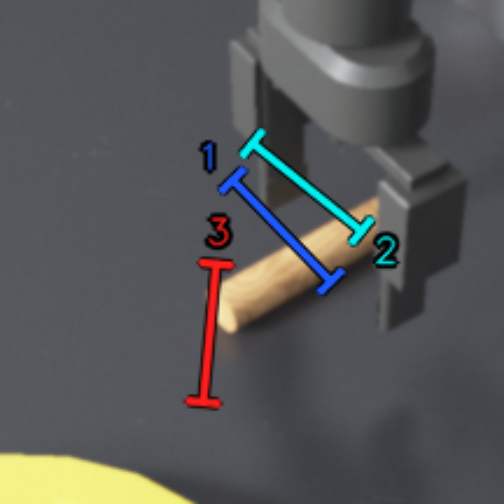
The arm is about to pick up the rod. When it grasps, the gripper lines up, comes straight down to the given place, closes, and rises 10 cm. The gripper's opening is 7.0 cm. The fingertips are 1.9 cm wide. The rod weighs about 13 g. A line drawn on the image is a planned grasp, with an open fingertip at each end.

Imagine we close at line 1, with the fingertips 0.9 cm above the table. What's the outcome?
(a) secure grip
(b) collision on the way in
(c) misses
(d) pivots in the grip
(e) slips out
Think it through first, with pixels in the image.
Open fingertips: [232, 180] and [330, 281]
Way in: clear.
The fingers overlap it by 0.9 cm from their tips.
Width at the pads: 1.7 cm
Once gripped, the pads press on it head-on.
Weight: about 13 g
Center of mass: [310, 260], 0.0 cm horizontally from the middle of where it's gripped
The pads can hold that.
Answer: a
